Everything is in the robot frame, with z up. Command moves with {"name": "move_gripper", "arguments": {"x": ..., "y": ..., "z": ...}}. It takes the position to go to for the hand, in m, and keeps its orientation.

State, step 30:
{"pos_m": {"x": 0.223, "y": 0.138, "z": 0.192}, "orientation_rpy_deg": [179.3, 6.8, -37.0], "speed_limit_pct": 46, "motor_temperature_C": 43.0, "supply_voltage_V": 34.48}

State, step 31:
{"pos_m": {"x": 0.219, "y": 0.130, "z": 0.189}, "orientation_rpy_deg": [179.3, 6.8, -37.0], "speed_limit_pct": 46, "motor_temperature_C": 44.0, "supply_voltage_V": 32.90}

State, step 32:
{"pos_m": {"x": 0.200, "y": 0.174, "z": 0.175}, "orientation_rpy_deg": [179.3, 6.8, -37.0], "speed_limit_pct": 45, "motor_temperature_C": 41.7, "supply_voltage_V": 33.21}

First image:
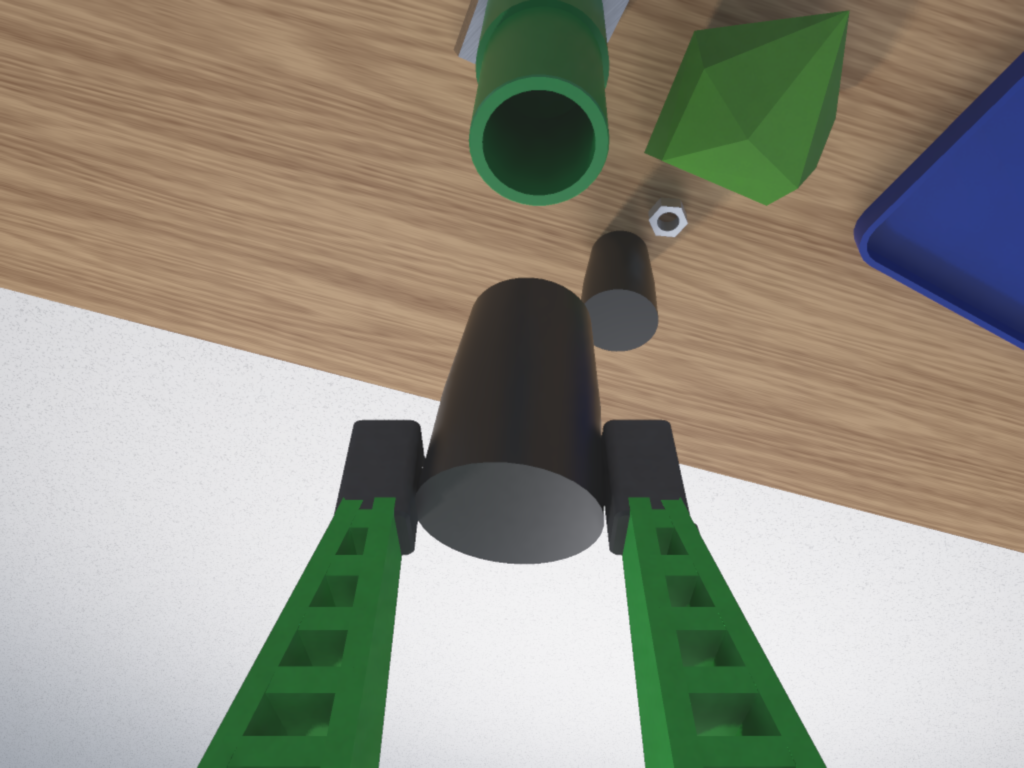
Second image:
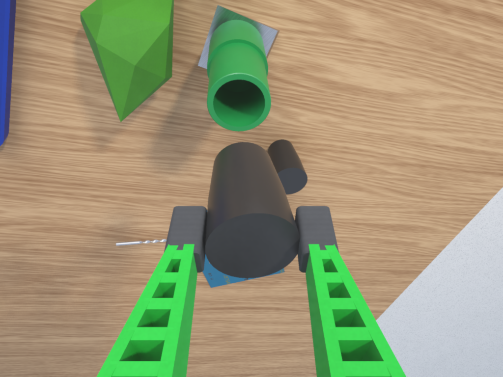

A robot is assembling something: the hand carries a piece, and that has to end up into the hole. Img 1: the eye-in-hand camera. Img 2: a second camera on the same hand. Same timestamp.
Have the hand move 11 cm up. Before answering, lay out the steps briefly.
Now at {"x": 0.200, "y": 0.174, "z": 0.175}
Move by {"x": 0.000, "y": 0.000, "z": 0.110}
x: 0.200 + 0.000 = 0.200
y: 0.174 + 0.000 = 0.174
z: 0.175 + 0.110 = 0.285
Answer: {"name": "move_gripper", "arguments": {"x": 0.200, "y": 0.174, "z": 0.285}}
